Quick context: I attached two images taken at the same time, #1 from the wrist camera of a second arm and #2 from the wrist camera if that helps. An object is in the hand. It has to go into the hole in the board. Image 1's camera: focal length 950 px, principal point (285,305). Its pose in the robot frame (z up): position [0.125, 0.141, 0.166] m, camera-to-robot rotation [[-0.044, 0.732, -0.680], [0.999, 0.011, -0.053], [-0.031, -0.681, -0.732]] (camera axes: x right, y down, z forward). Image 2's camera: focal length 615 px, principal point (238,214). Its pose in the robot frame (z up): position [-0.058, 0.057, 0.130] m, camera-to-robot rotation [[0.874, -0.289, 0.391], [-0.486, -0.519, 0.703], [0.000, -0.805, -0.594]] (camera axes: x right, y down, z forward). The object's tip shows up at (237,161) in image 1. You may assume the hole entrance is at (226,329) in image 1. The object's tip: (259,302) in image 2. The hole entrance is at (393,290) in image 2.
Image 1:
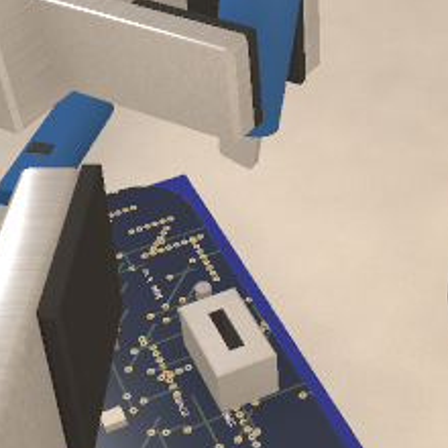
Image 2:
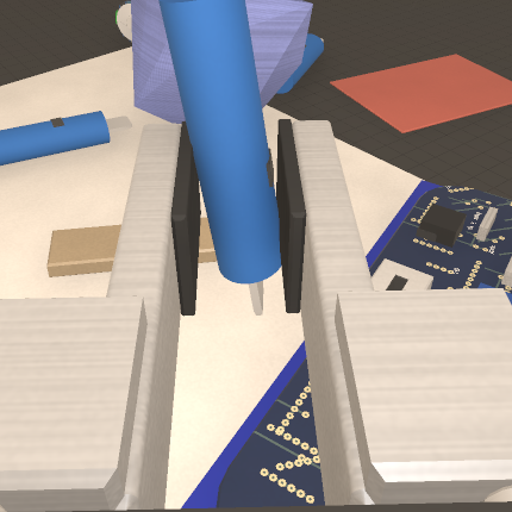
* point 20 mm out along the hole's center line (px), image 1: (216,246)
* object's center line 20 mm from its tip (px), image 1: (250,66)
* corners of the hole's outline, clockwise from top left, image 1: (209,313), (222,309), (243,344), (230,350)
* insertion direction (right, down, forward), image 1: [0.03, 0.68, 0.73]
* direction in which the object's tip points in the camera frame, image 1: [-0.15, 0.73, 0.66]
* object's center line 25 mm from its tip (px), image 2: (235,176)
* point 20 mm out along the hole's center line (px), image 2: (409,212)
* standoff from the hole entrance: 11.7 mm
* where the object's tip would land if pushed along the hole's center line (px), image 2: (258,348)
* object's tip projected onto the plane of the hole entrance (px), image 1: (241,207)
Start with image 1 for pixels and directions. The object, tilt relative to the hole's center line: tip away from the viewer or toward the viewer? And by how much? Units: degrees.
4° toward
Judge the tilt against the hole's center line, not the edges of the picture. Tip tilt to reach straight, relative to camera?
4° away from the camera.
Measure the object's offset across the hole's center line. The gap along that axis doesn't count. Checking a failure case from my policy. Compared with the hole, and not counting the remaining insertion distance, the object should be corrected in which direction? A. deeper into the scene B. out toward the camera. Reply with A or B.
B
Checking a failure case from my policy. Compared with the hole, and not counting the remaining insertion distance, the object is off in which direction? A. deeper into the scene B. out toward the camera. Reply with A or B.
A
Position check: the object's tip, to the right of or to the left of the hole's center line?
right
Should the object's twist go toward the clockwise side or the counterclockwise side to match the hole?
clockwise
